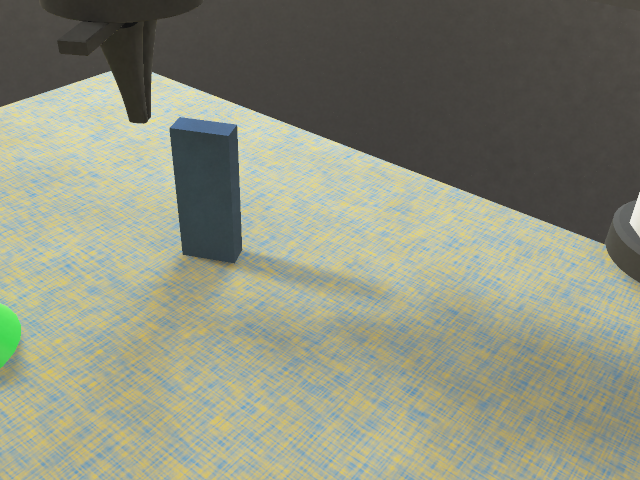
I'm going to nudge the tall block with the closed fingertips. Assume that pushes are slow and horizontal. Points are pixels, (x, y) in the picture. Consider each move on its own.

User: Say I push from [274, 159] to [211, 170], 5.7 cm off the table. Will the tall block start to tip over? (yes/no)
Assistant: yes

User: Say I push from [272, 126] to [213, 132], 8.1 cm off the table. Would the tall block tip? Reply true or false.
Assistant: true
